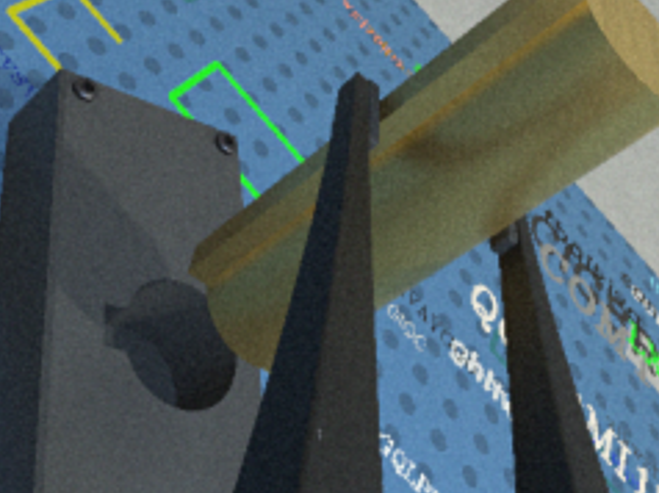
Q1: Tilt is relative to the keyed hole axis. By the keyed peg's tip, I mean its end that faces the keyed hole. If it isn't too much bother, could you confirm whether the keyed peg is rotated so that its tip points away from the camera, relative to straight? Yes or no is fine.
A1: Yes

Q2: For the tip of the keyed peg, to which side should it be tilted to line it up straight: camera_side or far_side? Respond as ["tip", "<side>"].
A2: ["tip", "camera_side"]

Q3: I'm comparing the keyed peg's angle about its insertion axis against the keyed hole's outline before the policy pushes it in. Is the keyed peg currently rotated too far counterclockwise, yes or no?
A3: No.

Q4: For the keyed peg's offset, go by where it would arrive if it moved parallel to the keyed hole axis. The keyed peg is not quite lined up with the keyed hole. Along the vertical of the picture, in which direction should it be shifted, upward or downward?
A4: Upward

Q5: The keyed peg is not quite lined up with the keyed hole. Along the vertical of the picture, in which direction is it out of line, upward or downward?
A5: Downward

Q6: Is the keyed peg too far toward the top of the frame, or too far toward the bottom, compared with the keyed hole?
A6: Too far toward the bottom
